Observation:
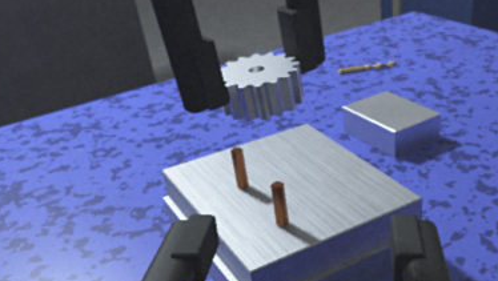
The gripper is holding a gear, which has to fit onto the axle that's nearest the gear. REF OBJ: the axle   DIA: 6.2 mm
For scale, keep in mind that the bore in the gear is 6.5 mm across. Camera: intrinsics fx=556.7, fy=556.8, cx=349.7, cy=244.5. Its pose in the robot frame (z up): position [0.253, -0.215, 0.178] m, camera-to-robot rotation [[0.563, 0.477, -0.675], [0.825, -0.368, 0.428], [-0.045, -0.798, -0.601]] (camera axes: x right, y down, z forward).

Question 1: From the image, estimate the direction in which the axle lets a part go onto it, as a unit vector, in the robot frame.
[0.00, 0.00, -1.00]

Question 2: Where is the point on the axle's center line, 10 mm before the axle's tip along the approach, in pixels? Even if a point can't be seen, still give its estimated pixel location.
[274, 164]

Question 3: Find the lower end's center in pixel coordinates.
[263, 102]

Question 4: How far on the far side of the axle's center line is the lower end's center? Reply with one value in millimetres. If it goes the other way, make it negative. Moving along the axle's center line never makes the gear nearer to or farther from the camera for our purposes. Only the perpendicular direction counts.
1.4

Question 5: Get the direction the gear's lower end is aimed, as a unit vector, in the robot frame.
[-0.01, 0.07, -1.00]

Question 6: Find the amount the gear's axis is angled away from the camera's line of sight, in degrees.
66.1°

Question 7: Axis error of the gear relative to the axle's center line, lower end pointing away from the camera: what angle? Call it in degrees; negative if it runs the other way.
2.1

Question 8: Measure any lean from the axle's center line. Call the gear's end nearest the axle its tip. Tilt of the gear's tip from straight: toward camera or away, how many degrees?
Away, 2.1°

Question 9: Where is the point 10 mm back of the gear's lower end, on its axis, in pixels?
[258, 78]

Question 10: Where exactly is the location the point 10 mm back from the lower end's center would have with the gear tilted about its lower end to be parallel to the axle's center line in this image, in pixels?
[259, 78]

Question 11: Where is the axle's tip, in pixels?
[277, 183]

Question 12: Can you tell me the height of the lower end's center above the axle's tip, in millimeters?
38.0 mm

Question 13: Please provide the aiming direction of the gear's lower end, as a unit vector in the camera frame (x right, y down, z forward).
[0.09, 0.77, 0.63]

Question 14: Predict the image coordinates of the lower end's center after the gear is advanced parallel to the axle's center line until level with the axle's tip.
[275, 182]

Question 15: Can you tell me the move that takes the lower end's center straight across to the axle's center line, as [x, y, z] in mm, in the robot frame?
[1.6, 0.1, 0.0]
